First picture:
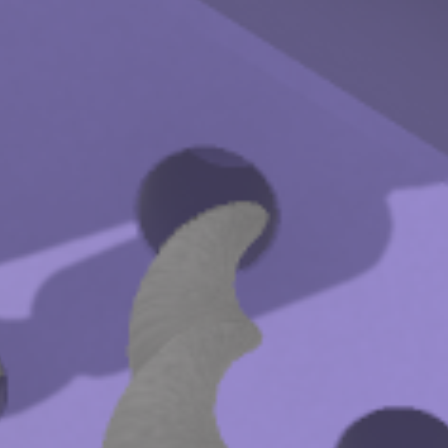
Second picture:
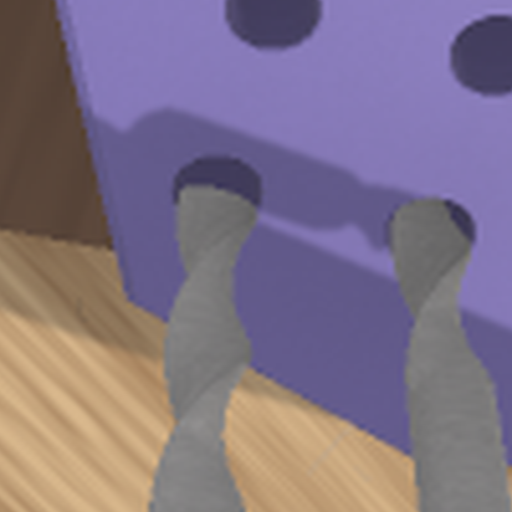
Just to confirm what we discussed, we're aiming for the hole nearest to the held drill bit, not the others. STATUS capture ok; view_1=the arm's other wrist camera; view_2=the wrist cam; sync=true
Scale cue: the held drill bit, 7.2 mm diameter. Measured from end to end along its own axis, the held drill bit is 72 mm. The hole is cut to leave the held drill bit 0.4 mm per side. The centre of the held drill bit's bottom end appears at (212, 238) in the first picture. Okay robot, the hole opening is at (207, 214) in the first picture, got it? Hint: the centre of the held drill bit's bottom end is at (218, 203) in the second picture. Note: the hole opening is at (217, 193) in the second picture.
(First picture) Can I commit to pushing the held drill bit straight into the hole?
No. Shift the held drill bit 1 mm left. Then push it straight in.
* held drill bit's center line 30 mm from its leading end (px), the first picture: (175, 447)
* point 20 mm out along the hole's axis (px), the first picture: (174, 353)
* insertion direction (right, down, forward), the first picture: [-0.03, -0.43, 0.90]
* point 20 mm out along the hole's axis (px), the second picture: (217, 341)
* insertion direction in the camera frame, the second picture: [0.01, -0.57, 0.82]
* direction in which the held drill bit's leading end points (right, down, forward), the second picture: [0.05, -0.57, 0.82]
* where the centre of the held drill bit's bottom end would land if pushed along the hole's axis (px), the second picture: (218, 187)
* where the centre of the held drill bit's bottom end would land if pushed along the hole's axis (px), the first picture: (215, 222)
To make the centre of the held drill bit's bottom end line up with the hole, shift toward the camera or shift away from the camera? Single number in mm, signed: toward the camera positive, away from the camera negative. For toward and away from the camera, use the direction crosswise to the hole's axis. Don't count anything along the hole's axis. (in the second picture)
-1
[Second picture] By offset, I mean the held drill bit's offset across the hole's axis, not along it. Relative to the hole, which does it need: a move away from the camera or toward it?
away
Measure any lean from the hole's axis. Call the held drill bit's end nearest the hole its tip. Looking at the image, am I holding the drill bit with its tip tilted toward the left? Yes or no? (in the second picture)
No
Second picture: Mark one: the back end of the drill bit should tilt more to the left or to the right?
right
